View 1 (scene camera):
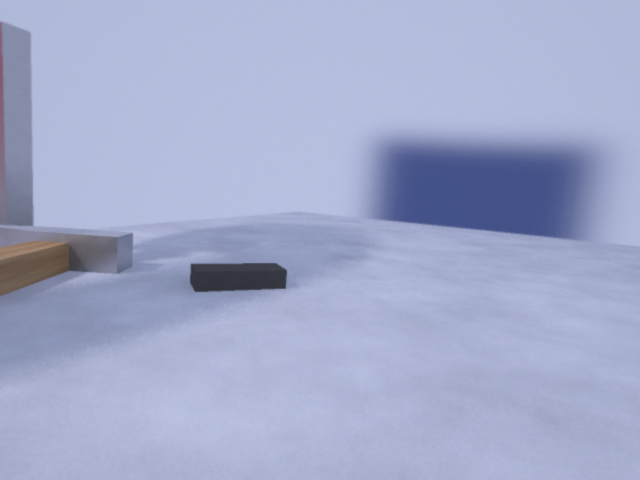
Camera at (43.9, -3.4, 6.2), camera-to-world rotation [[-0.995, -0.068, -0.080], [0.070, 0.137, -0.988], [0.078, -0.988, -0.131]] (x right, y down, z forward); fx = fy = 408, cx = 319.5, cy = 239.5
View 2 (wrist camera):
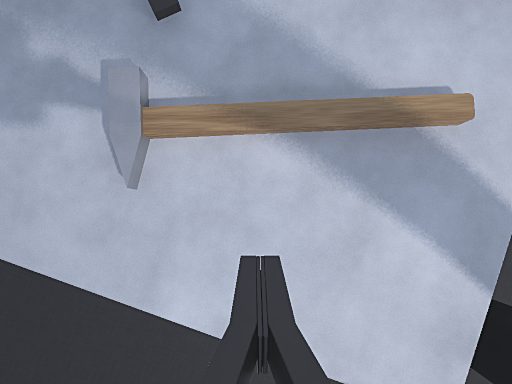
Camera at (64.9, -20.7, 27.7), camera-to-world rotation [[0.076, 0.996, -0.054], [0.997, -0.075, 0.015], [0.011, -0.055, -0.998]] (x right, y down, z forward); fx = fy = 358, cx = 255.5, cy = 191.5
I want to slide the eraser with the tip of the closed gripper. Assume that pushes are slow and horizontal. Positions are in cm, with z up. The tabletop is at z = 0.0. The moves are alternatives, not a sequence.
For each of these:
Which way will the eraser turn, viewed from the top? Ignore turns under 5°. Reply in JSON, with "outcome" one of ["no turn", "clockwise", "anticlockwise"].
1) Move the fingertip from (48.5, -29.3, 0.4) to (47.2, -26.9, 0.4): {"outcome": "anticlockwise"}
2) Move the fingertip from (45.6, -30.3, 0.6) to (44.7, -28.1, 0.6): {"outcome": "clockwise"}
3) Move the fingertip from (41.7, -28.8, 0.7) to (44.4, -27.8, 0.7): {"outcome": "no turn"}
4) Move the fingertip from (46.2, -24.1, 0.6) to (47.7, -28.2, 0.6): {"outcome": "clockwise"}
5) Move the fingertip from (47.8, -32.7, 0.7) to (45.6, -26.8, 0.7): {"outcome": "clockwise"}
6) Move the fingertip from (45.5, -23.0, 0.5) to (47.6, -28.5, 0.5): {"outcome": "clockwise"}
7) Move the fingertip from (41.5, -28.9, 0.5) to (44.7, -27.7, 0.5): {"outcome": "no turn"}
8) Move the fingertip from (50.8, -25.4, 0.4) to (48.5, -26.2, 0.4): {"outcome": "no turn"}
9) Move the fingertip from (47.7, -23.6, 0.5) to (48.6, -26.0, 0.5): {"outcome": "clockwise"}
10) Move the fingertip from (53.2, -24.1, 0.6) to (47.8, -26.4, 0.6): {"outcome": "no turn"}
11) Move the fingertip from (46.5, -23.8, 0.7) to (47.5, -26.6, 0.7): {"outcome": "clockwise"}
